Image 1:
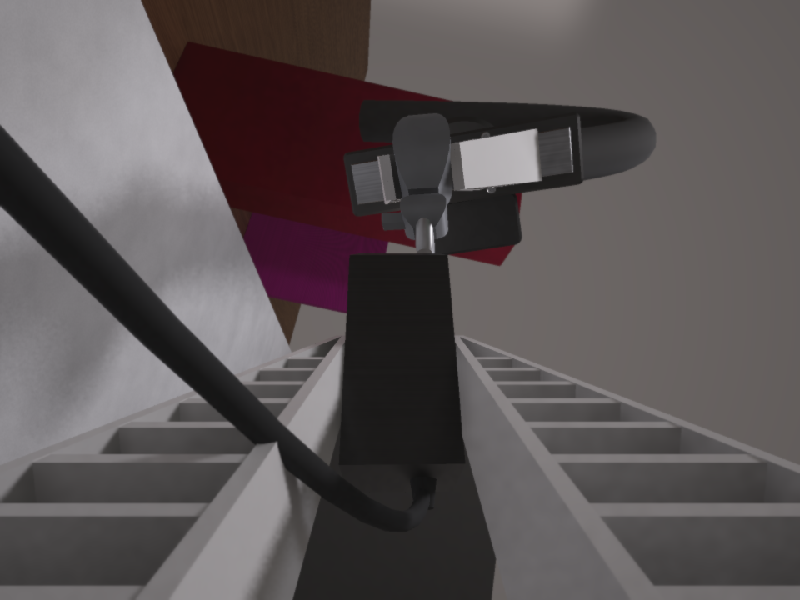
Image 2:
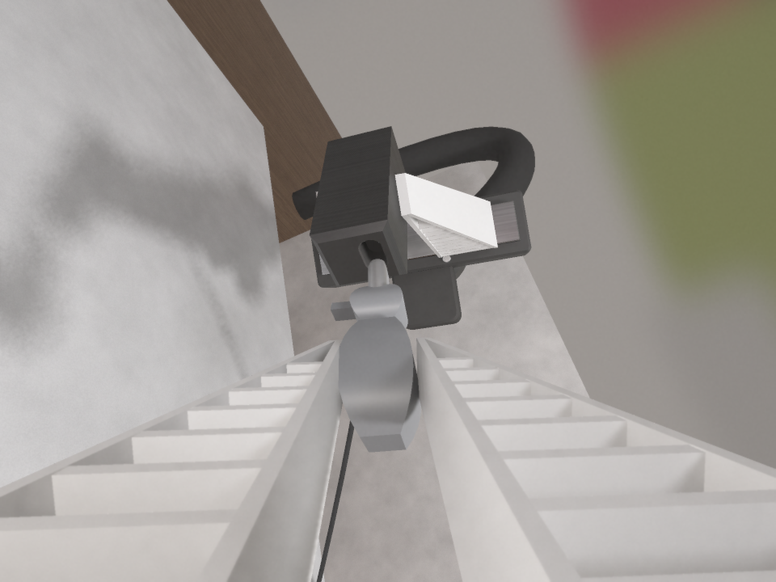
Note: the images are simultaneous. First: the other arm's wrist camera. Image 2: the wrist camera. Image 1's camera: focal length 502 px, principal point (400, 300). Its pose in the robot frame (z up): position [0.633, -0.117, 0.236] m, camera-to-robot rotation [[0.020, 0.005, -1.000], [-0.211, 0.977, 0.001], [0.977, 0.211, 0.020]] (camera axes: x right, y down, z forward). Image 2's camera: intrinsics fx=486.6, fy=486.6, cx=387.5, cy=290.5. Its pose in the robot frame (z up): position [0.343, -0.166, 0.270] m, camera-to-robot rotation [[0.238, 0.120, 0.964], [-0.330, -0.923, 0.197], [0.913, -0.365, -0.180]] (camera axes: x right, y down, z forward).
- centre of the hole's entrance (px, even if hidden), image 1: (415, 277)
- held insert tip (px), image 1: (425, 256)
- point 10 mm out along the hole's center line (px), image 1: (414, 249)
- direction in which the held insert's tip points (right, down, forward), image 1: [-0.01, 0.90, -0.43]
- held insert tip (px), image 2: (378, 268)
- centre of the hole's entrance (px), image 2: (373, 255)
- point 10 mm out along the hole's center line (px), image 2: (372, 278)
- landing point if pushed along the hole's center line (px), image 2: (380, 242)
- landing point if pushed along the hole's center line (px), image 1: (426, 286)
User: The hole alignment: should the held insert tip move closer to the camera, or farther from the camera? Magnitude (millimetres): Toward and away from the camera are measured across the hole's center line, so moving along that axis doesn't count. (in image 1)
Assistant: 5.3 mm closer
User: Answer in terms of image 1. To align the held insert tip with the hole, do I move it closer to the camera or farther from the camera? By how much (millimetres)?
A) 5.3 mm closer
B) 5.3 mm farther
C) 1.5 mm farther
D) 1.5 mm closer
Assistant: A
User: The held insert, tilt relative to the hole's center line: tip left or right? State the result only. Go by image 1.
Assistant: left
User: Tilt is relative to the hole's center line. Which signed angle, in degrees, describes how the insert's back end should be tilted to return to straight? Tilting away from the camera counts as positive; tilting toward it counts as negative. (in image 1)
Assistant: +7.8°
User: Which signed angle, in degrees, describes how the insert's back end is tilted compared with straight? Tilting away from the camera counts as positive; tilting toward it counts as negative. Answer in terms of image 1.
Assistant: -7.8°
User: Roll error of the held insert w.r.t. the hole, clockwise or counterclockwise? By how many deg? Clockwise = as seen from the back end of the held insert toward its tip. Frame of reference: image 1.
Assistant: 8.0 deg clockwise
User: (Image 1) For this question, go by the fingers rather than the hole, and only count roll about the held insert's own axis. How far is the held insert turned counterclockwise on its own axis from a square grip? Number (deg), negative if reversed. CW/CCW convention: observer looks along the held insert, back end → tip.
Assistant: 7.7
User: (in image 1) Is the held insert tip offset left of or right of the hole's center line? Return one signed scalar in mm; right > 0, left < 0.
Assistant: 3.2
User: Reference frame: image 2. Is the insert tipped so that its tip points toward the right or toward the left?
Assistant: Its tip points toward the left.
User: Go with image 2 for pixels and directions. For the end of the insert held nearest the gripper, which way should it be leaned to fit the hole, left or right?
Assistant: left
